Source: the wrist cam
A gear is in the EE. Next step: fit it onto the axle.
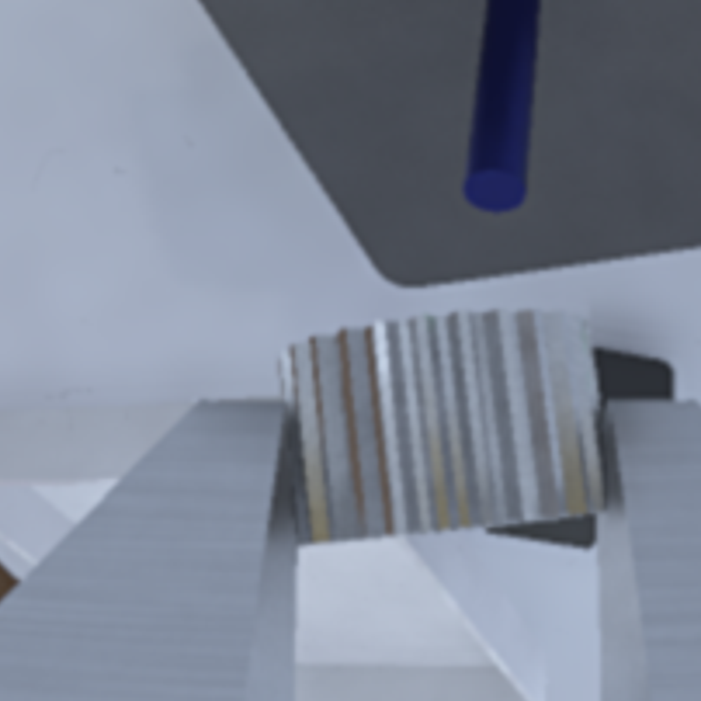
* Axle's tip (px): [494, 192]
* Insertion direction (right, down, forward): [0.10, -0.79, 0.61]

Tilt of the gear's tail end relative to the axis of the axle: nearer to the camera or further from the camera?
Further

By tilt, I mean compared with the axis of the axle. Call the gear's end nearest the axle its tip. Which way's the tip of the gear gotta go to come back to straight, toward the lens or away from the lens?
Away
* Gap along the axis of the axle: 21.6 mm

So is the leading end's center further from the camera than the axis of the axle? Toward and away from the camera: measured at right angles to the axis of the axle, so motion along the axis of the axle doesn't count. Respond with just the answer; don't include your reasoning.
No

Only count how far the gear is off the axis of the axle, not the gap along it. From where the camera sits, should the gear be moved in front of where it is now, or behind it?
behind
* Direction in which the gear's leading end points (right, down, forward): [-0.11, -0.97, 0.23]

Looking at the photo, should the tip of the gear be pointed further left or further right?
It should be pointed further right.

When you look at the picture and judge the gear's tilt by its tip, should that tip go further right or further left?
The tip should go further right.
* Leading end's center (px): [433, 342]
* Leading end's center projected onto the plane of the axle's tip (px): [459, 144]
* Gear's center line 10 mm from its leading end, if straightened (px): [419, 452]
